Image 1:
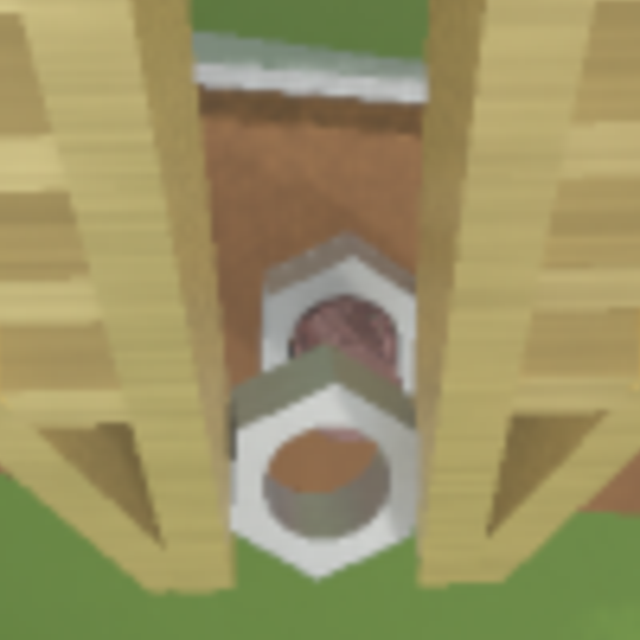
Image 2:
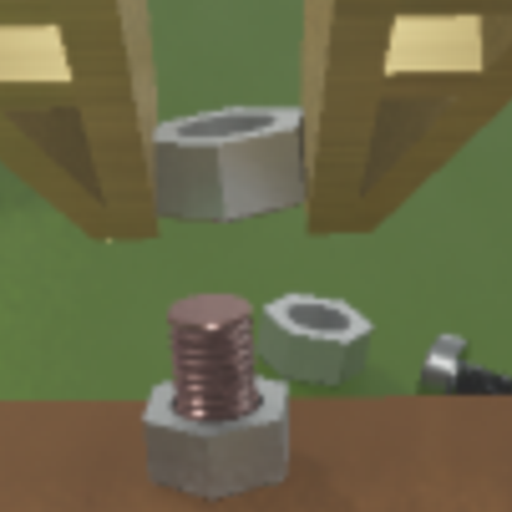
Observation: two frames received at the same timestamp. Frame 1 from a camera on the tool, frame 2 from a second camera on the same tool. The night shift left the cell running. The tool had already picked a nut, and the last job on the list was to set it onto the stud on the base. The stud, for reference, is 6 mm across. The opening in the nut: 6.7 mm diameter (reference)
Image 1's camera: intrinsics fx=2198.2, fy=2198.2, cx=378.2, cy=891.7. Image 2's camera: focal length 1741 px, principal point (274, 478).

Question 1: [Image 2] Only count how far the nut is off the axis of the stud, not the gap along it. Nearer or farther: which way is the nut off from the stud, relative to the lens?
Nearer
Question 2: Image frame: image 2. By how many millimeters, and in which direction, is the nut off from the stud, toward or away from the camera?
0.9 mm toward the camera
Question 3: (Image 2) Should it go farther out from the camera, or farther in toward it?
Farther out from the camera, 0.9 mm.
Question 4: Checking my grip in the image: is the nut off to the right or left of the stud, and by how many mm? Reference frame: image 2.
Right, 2.3 mm
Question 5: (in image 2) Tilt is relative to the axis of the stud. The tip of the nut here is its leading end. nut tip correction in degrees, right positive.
-4
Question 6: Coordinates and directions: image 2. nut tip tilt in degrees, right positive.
4
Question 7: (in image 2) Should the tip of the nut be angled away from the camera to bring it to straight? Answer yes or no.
yes
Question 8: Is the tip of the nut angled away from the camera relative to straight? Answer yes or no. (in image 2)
no
